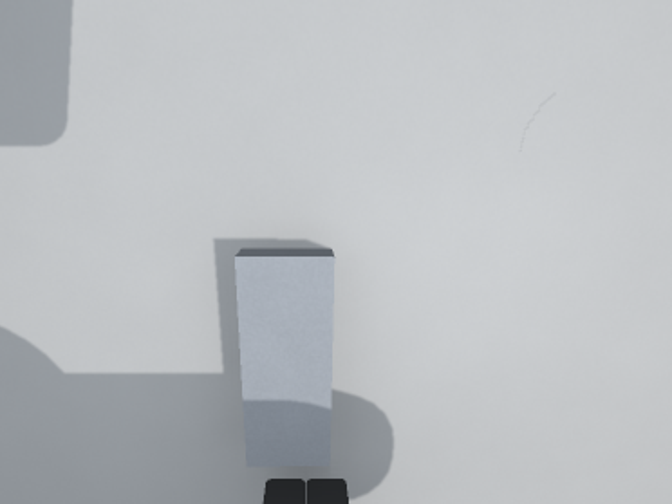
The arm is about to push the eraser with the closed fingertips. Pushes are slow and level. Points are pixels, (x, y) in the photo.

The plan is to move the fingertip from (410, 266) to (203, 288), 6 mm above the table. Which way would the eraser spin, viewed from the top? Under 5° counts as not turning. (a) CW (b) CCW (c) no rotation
b
